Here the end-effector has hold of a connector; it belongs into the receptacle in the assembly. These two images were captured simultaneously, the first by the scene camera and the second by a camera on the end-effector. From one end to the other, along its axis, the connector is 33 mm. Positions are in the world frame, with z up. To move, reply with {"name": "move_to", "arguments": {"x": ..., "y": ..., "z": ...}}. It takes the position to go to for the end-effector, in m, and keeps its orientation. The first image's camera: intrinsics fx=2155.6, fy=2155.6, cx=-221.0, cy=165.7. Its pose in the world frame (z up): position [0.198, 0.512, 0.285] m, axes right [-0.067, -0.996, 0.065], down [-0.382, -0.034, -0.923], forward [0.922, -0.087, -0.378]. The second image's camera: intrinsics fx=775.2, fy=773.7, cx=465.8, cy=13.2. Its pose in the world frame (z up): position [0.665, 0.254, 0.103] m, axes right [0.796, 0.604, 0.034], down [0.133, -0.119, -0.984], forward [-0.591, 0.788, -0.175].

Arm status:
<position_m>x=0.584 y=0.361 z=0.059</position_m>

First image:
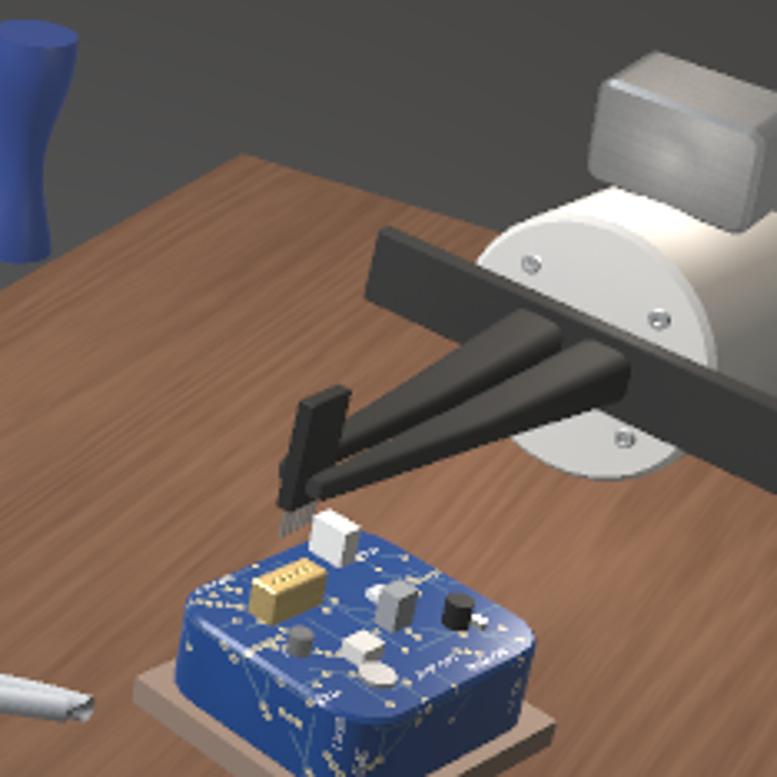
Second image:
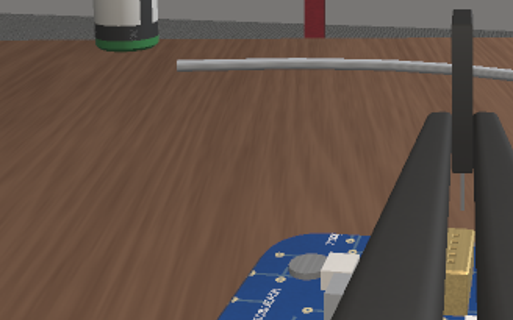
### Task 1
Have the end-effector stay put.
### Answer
{"name": "move_to", "arguments": {"x": 0.584, "y": 0.361, "z": 0.059}}
